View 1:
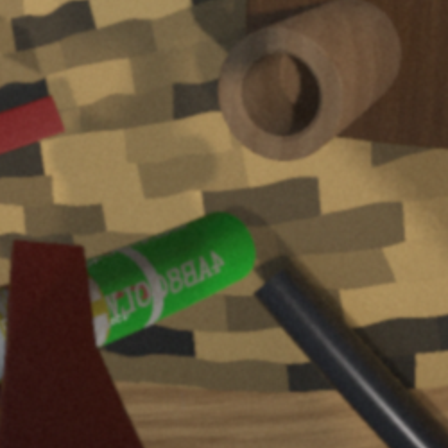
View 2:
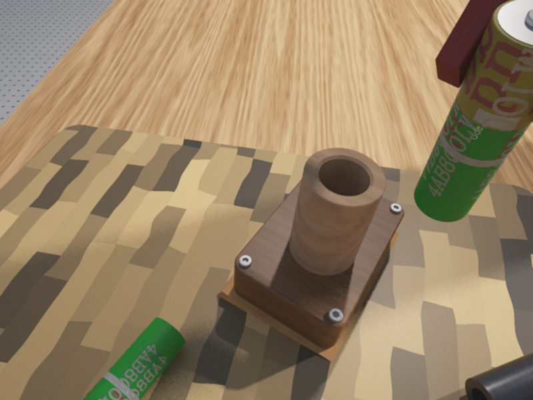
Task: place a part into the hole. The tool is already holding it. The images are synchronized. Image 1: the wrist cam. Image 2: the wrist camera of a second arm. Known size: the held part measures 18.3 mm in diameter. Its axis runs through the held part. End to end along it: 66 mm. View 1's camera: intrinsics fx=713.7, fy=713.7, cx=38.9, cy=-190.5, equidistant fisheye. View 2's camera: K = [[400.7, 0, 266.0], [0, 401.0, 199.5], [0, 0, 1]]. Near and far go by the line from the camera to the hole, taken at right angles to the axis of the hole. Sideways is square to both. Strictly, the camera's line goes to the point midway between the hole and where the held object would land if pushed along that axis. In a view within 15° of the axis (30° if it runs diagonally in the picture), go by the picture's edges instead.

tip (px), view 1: [225, 246]
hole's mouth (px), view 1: [277, 96]
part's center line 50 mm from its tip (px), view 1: [50, 317]
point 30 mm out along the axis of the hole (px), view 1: [212, 132]
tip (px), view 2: [441, 199]
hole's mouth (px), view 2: [344, 174]
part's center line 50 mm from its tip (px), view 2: [508, 81]
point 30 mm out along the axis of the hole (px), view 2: [364, 112]
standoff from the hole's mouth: 13.3 mm
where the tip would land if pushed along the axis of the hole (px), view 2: [426, 223]
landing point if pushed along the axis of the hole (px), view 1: [252, 225]
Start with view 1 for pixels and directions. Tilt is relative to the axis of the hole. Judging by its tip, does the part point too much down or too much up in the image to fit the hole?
down
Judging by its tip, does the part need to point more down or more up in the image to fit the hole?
up
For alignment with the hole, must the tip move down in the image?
no
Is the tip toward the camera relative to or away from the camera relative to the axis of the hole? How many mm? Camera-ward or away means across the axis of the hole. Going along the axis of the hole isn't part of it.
away, 26.9 mm
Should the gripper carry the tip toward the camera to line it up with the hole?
yes
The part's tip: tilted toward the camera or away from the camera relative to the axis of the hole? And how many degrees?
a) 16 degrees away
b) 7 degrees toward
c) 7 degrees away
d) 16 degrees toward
b
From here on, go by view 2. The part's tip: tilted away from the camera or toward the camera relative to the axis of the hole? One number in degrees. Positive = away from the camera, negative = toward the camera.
10
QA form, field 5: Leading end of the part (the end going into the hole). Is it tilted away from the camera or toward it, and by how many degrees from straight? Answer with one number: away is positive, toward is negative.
10°
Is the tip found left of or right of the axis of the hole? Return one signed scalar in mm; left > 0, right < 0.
-34.5
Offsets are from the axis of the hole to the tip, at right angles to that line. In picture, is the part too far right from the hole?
Yes
